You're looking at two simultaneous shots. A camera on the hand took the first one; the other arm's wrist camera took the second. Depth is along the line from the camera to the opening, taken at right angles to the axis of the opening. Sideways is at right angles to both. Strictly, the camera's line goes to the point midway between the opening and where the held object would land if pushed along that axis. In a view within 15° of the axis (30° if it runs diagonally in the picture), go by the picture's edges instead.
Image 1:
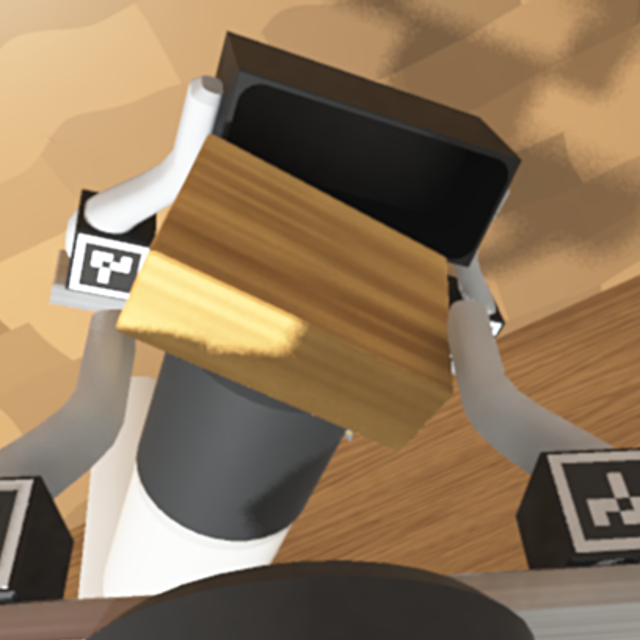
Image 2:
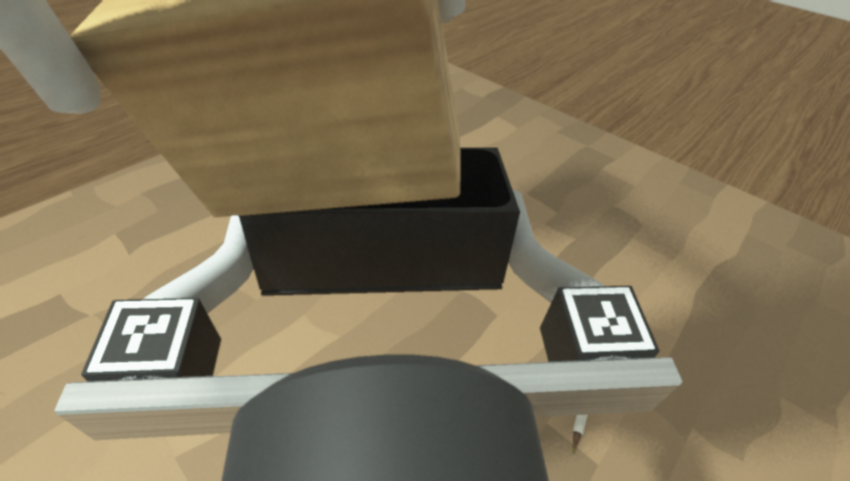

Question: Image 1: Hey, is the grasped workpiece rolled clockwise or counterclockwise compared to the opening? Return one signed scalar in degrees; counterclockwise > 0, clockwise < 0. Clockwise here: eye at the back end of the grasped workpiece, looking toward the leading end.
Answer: -8
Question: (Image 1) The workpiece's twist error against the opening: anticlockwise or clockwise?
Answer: The twist error is clockwise.
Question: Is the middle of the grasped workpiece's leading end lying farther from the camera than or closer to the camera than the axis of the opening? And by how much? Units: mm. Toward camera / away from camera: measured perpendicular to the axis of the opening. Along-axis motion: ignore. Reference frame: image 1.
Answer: 1.4 mm farther
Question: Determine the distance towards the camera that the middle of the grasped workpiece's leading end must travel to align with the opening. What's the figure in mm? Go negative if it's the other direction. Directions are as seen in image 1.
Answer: 1.4
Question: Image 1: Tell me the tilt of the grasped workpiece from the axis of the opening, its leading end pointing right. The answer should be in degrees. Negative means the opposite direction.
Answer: 16
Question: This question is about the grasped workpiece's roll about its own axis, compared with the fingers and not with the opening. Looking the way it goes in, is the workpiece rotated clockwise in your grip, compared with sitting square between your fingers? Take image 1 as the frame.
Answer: Yes
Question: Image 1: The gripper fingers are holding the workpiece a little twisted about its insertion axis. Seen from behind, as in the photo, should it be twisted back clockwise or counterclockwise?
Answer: Counterclockwise
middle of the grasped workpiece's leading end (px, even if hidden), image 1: (314, 231)
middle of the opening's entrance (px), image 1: (368, 181)
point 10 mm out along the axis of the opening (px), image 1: (379, 201)
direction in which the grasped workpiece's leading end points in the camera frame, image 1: [0.04, -0.67, 0.74]
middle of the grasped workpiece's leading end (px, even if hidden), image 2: (337, 178)
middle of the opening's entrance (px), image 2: (382, 176)
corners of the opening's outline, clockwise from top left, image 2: (264, 149), (494, 149), (514, 207), (244, 210)
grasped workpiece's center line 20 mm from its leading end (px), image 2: (302, 102)
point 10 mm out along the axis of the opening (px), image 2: (381, 141)
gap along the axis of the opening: 7.3 mm
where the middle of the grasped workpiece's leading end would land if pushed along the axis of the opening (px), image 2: (339, 204)
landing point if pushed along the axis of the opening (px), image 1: (309, 216)
